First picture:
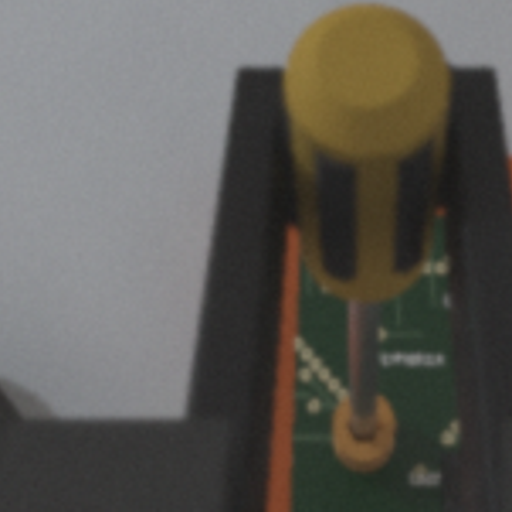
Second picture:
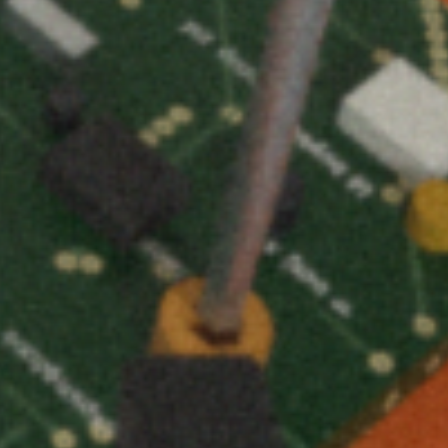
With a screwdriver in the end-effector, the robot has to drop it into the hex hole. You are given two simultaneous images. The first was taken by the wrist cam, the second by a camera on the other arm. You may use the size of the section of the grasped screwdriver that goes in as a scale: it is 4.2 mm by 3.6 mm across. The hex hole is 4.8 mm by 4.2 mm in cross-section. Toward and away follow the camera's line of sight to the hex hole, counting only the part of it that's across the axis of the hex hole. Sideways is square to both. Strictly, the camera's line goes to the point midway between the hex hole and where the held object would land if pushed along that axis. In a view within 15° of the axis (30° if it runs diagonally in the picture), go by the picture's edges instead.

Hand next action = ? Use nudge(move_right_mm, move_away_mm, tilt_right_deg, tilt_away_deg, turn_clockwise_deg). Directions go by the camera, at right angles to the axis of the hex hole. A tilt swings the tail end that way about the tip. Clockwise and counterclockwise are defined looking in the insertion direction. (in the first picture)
nudge(0.0, 0.0, 0, 0, 0)
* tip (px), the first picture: (363,422)
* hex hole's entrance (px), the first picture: (363,425)
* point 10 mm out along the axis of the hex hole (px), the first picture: (363,404)
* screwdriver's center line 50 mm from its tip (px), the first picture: (365,299)
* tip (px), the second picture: (218,313)
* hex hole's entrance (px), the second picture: (216,323)
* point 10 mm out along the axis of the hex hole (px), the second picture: (236,250)
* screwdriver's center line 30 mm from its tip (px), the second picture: (280,84)
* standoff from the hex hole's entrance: 1.3 mm
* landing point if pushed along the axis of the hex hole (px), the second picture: (216,323)
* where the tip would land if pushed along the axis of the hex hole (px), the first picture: (363,425)

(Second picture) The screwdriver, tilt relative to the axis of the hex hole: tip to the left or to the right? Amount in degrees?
0 deg
